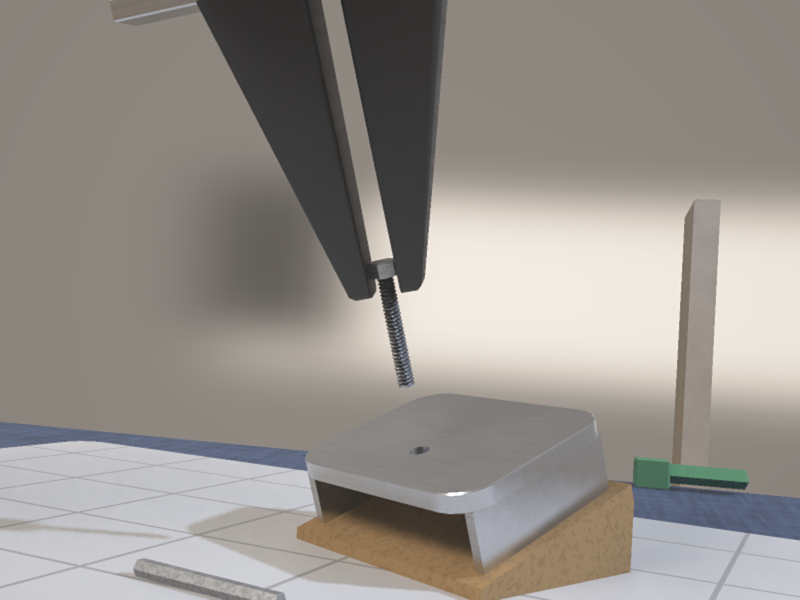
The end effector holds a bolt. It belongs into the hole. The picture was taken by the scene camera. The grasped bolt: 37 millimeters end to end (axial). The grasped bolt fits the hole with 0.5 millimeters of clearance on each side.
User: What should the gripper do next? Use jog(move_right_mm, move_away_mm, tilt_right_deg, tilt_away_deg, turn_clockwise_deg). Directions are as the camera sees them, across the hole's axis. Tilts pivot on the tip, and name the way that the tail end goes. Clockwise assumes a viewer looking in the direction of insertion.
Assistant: jog(0.0, 0.1, 0, 0, 0)
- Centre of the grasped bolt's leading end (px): (406, 385)
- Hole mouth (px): (419, 450)
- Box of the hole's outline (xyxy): [409, 446, 429, 454]
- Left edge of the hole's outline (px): (409, 452)
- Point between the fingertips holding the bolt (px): (388, 292)
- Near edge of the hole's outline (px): (420, 453)
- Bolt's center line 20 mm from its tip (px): (393, 318)
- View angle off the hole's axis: 70 degrees
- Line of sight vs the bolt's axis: 74 degrees
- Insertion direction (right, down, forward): [0.19, 0.96, 0.18]
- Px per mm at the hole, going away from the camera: 1.2
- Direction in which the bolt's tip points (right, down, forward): [0.19, 0.96, 0.18]
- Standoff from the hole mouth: 19.7 mm
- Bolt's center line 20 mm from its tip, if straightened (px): (393, 318)
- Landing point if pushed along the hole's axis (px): (419, 450)
